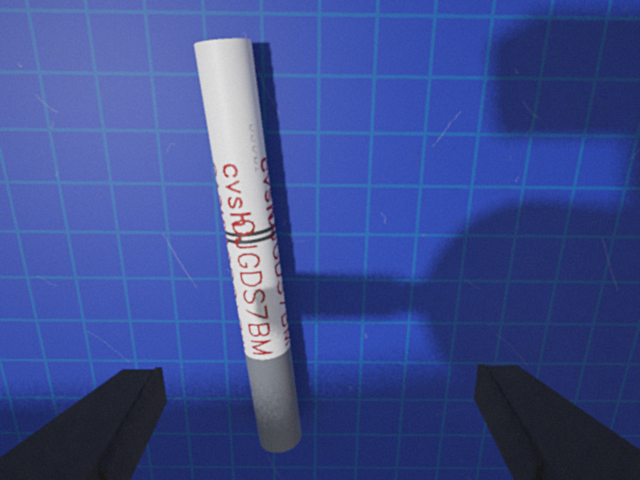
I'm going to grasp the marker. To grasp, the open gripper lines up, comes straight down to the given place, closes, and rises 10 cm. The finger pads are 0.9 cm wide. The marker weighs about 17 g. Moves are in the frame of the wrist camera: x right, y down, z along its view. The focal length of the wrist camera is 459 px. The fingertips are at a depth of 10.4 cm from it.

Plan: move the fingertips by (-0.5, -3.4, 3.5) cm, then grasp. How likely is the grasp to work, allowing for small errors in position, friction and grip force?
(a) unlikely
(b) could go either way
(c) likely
a
